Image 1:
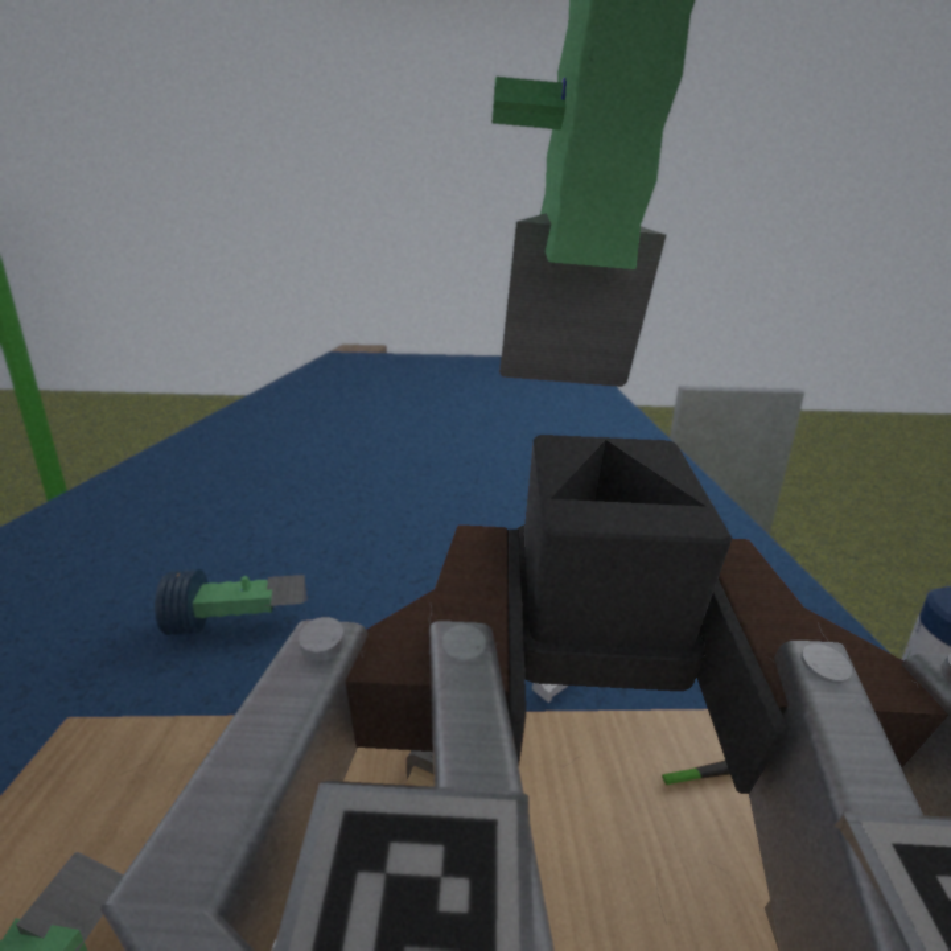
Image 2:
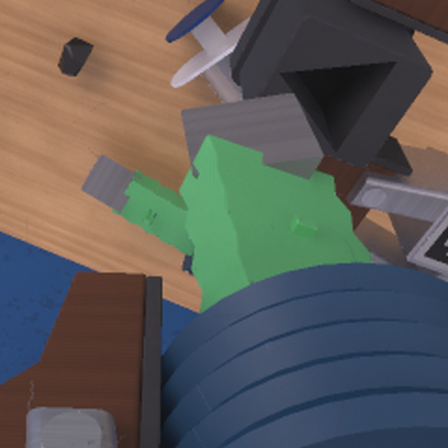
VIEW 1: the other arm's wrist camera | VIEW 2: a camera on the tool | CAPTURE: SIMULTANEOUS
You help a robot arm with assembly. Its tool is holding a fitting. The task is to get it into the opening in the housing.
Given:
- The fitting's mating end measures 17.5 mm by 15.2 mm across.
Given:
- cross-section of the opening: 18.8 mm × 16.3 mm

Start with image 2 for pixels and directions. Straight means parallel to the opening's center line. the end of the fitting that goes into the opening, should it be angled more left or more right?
right
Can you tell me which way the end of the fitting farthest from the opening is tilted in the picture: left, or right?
Right
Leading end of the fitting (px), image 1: [558, 367]
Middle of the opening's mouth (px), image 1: [619, 479]
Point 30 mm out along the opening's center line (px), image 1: [671, 224]
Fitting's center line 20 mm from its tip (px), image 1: [586, 216]
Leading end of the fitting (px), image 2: [238, 128]
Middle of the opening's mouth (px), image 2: [337, 97]
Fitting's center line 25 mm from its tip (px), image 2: [267, 219]
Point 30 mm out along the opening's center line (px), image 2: [375, 199]
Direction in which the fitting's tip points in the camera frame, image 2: [-0.03, -0.56, 0.83]
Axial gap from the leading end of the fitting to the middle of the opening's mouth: 9.2 mm
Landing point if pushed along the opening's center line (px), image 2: [235, 101]
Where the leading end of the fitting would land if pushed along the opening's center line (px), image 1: [552, 424]
